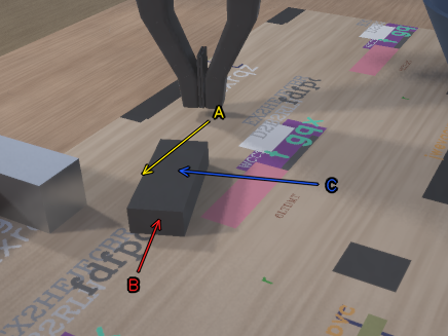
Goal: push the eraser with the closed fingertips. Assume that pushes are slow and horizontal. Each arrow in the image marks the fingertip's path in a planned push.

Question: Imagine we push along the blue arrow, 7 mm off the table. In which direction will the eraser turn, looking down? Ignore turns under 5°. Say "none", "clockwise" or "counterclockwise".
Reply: counterclockwise
